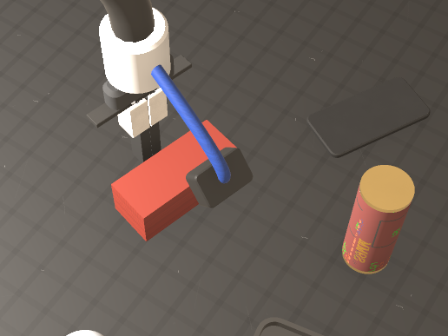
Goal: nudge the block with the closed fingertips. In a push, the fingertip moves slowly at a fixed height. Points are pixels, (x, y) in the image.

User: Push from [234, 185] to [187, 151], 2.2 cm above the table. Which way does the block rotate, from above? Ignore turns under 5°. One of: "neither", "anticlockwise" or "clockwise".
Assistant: anticlockwise

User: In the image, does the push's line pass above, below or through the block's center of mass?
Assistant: Above it

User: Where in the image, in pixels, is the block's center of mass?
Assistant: [177, 179]

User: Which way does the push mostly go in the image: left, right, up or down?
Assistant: left
